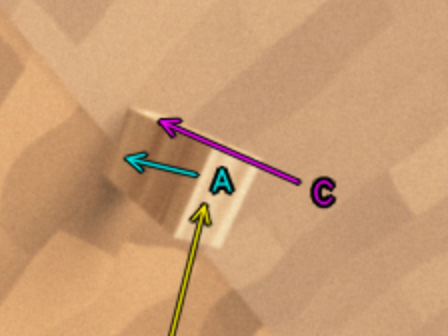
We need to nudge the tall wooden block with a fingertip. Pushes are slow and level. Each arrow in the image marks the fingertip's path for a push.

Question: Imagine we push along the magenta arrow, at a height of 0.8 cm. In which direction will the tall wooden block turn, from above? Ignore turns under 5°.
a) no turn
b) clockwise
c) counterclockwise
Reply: c

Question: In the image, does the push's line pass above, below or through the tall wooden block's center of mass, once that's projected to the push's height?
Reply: Above it

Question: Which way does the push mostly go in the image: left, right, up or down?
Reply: left

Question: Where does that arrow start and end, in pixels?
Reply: From [298, 182] to [161, 121]
